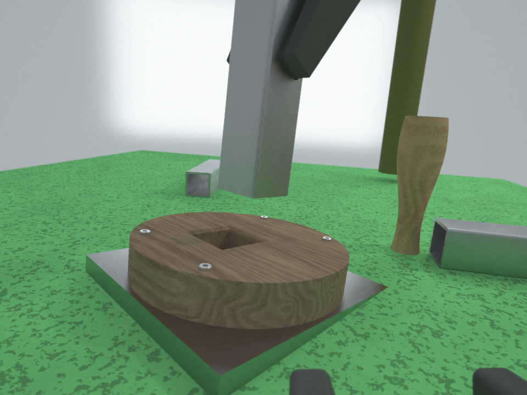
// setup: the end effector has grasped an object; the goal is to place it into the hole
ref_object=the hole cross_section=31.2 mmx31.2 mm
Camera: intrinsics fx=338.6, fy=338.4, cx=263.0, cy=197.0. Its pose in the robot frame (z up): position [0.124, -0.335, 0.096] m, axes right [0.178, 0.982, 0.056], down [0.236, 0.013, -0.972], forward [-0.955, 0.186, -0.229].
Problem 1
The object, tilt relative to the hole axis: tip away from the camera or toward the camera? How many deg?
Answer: 0 deg

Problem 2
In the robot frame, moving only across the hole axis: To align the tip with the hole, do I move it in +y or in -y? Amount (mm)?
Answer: -y, 11.9 mm

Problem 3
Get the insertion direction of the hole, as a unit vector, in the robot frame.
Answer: [0.05, -0.07, -1.00]

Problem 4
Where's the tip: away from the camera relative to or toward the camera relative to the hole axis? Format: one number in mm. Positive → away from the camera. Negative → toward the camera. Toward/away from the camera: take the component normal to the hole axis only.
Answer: -0.9

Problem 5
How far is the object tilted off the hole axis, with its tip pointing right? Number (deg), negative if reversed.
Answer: 0

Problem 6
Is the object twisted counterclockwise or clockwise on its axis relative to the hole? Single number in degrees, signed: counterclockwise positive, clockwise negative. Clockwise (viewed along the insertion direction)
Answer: 2

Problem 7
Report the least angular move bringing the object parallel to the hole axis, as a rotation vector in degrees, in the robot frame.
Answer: [0, 0, 0]

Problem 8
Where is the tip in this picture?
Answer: (252, 192)

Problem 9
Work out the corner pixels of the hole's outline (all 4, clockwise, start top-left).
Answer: (189, 232), (230, 226), (264, 240), (222, 248)

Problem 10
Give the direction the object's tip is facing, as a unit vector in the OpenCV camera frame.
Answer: [-0.11, 0.98, 0.17]

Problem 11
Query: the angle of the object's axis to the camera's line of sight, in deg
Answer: 81 deg

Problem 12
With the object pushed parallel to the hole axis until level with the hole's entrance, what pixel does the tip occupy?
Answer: (247, 238)
